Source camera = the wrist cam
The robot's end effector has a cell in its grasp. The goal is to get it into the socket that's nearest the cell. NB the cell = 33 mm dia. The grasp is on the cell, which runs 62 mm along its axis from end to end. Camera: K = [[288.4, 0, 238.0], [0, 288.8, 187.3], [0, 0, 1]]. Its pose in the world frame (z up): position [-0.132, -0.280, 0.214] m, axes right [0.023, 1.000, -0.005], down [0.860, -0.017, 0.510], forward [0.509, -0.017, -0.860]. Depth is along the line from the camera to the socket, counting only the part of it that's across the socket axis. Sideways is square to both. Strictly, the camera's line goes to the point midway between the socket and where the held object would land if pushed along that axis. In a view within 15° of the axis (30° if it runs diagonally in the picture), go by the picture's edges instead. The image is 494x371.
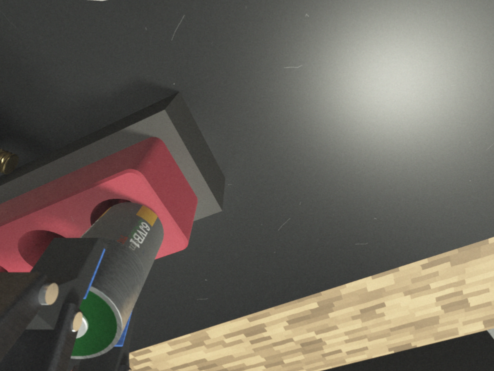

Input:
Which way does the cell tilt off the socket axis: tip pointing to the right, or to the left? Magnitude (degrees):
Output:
Right, 4.4°
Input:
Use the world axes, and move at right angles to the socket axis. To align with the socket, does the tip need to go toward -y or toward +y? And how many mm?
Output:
-y, 6 mm
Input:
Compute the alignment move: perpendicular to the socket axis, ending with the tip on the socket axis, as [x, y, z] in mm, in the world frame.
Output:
[-0.3, -5.9, 0.0]
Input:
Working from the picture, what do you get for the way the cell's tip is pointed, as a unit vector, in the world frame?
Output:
[0.18, -0.03, -0.98]
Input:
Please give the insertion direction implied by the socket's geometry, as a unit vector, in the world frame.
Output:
[0.00, 0.00, -1.00]
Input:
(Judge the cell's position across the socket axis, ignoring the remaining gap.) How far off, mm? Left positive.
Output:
-5 mm
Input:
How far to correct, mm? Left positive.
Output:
5 mm
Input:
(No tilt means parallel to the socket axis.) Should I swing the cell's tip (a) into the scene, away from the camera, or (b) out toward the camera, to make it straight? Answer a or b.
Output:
b
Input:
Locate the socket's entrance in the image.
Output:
(123, 225)
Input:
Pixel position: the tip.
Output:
(132, 231)
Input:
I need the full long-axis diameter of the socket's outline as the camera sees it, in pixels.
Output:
68 px
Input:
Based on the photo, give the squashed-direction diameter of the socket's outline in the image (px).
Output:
49 px
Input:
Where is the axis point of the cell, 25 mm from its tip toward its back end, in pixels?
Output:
(113, 258)
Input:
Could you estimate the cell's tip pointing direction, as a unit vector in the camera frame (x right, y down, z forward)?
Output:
[-0.02, -0.34, 0.94]
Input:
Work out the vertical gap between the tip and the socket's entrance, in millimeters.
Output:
4 mm
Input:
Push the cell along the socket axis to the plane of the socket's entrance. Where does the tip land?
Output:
(134, 226)
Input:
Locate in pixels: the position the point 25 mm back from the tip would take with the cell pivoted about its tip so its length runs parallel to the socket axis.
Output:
(114, 266)
